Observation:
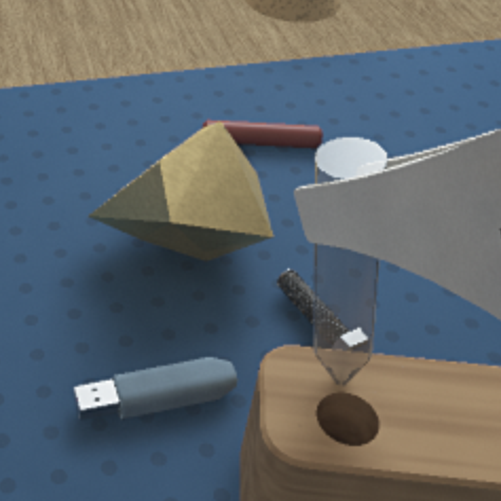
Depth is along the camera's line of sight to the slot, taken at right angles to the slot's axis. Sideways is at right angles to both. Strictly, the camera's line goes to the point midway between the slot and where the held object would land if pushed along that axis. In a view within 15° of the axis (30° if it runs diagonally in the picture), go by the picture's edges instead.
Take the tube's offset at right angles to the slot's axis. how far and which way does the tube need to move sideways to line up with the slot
4 mm right

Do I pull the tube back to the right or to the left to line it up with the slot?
right

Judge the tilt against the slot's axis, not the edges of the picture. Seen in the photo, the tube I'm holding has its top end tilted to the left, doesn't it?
Yes

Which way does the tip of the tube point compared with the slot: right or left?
Right

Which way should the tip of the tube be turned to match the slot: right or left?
Left

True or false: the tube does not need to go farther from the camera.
True
